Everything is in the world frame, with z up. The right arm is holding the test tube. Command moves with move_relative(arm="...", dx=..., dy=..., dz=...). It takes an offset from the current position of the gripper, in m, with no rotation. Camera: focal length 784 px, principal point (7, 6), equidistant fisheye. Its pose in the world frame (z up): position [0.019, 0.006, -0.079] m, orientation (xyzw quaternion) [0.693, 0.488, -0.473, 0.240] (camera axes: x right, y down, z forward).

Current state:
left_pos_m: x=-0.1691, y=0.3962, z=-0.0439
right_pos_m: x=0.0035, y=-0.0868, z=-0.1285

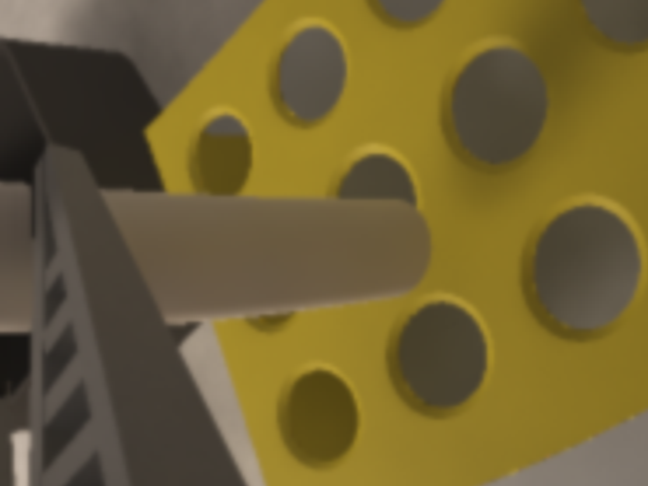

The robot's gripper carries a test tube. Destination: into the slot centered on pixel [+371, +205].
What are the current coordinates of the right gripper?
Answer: x=0.0035, y=-0.0868, z=-0.1285
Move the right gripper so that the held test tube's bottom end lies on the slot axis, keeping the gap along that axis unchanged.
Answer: move_relative(arm="right", dx=-0.0113, dy=-0.0122, dz=0.0000)
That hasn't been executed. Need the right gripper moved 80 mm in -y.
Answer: move_relative(arm="right", dx=0.0000, dy=-0.0800, dz=0.0000)
